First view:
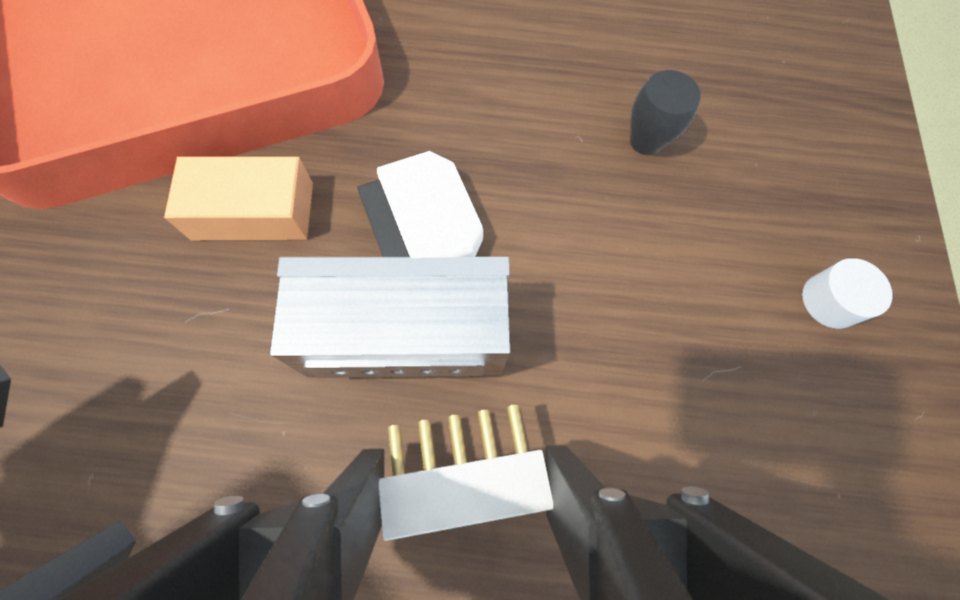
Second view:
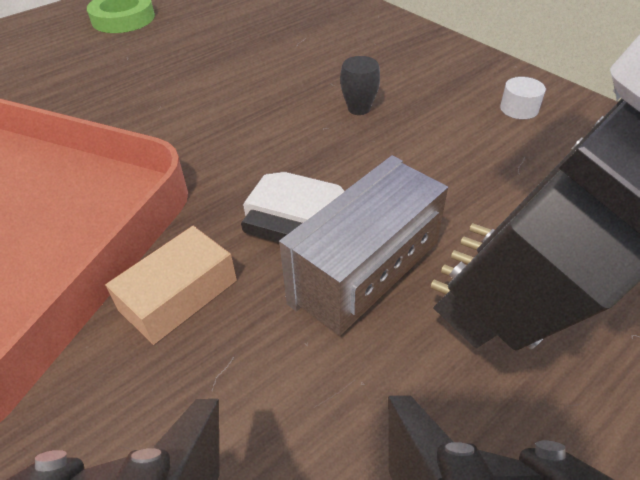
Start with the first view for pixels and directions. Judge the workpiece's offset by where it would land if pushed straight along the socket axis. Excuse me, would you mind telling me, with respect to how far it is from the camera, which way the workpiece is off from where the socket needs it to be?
Too near the camera

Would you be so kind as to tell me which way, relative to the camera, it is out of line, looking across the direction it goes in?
Toward the camera

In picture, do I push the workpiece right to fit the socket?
No

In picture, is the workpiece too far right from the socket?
Yes

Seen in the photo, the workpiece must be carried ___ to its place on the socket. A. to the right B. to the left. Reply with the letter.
B

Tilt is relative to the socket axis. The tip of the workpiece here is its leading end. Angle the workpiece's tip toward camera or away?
toward

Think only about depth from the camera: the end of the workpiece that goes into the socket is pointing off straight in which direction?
Away from the camera

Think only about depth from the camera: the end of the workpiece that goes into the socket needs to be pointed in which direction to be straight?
Toward the camera

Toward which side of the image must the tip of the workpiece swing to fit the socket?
Right

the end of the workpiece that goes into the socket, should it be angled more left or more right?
right

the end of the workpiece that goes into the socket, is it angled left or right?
left
